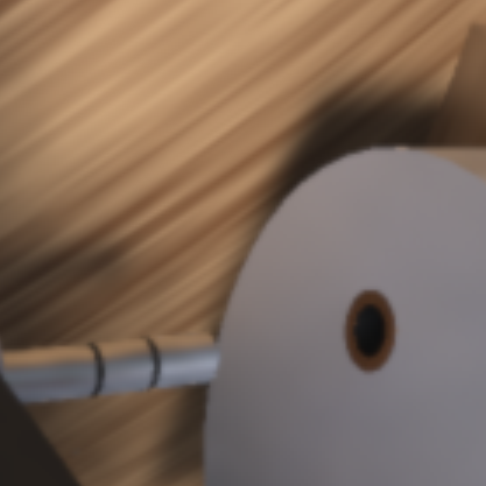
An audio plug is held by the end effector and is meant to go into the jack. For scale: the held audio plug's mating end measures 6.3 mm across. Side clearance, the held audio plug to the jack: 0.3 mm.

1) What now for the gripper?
Swing the audio plug's rear end 3° up in the image, pivoting on its tip. Shift the audio plug 1.5 mm up in the image and 4.2 mm towards the camera. Then slide it straight in.
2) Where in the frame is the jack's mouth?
(369, 330)
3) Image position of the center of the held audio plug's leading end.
(210, 356)
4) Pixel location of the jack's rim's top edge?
(368, 304)
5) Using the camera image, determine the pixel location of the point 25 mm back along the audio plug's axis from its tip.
(27, 376)
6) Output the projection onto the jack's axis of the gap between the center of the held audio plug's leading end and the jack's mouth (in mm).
23.3 mm
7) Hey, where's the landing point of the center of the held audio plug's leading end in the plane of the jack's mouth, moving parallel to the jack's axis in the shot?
(350, 344)
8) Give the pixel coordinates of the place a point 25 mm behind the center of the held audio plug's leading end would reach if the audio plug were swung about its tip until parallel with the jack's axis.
(29, 364)
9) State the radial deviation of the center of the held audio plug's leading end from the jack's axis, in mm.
4.4 mm
